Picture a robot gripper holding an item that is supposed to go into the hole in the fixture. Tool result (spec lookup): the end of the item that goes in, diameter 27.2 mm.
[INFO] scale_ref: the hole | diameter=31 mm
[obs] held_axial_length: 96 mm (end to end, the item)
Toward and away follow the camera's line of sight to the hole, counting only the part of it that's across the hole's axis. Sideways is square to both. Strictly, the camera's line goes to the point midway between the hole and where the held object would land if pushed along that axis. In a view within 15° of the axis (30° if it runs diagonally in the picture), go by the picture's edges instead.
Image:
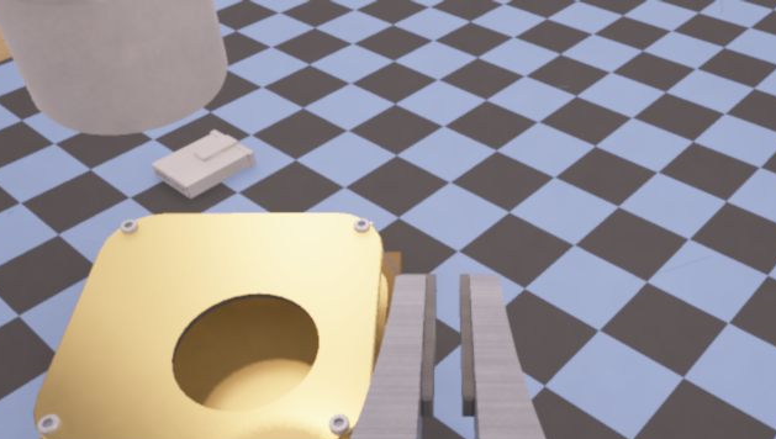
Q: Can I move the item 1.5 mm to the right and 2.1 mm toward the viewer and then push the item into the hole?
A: Yes. It's already straight, so go ahead.

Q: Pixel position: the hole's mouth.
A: (246, 348)

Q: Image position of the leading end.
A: (134, 82)

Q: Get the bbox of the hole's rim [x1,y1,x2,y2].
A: [172, 293, 319, 411]

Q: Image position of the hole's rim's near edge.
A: (268, 404)

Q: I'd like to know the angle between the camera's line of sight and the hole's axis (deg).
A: 39

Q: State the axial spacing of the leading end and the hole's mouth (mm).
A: 64.5

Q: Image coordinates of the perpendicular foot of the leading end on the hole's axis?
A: (148, 86)

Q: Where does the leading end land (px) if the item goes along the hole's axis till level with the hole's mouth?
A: (236, 344)
